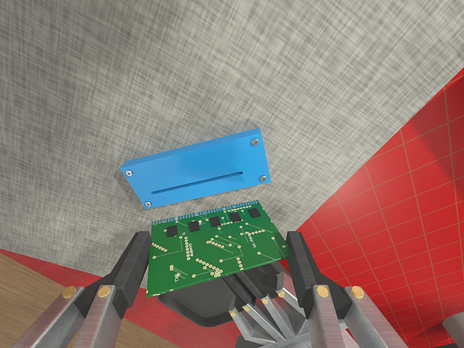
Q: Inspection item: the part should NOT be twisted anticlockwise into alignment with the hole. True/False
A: False
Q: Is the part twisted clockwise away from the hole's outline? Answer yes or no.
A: Yes
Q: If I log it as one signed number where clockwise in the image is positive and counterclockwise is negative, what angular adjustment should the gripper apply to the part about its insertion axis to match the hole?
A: -13°
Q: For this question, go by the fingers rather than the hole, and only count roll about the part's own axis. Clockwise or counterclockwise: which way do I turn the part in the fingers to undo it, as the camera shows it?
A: clockwise
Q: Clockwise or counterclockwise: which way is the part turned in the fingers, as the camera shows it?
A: counterclockwise
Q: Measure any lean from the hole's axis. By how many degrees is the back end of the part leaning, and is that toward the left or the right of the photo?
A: 15°, toward the right.
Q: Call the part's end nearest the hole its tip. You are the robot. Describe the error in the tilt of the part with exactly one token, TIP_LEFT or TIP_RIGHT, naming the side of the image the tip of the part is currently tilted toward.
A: TIP_LEFT
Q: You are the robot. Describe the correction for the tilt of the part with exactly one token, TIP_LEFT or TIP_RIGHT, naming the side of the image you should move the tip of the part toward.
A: TIP_RIGHT
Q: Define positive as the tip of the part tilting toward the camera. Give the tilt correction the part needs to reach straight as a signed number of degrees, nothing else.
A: 7
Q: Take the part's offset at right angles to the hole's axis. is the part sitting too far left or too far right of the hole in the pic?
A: too far right
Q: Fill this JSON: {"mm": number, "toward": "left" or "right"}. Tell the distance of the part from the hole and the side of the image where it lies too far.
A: {"mm": 13.1, "toward": "right"}
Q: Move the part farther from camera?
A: No
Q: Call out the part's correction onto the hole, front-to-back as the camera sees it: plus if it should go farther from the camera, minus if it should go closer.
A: -4.3 mm
